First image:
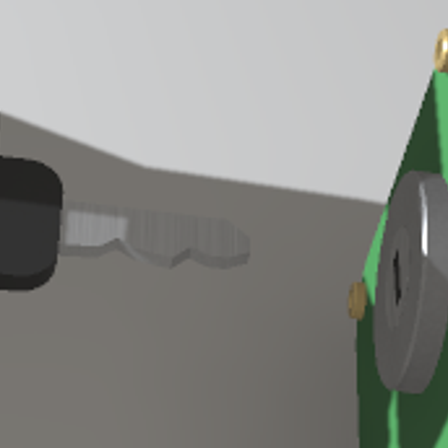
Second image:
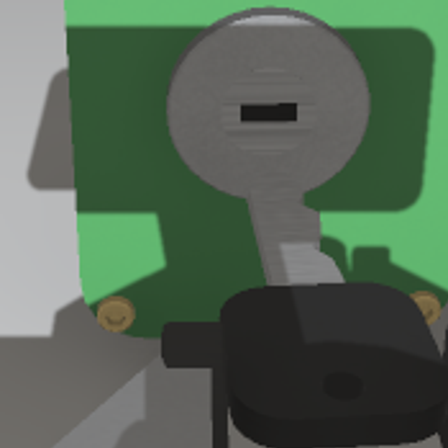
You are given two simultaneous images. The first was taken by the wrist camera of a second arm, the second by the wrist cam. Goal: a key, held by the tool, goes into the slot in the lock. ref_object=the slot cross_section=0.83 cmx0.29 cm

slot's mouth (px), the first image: (397, 277)
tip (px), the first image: (248, 250)
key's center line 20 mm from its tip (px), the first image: (103, 233)
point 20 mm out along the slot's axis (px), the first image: (247, 253)
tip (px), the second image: (275, 181)
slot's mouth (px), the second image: (268, 112)
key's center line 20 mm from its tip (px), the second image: (301, 267)
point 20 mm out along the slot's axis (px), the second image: (281, 179)
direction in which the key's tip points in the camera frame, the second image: [-0.08, -0.43, 0.90]
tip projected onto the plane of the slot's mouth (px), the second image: (263, 115)
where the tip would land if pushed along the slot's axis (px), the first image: (396, 274)
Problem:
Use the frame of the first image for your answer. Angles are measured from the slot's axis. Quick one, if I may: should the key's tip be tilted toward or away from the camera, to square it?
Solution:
Toward
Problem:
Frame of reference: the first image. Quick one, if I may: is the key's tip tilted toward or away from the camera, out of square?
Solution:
Away
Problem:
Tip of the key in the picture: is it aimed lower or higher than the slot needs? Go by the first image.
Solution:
higher
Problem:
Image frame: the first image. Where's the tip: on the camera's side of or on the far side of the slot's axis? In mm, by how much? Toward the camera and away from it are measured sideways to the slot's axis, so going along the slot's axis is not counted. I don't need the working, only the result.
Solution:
0.8 mm to the far side
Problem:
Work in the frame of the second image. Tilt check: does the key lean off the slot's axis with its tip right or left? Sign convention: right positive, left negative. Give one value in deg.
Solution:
-3
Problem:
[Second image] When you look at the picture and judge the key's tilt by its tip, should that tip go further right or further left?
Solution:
The tip should go further right.
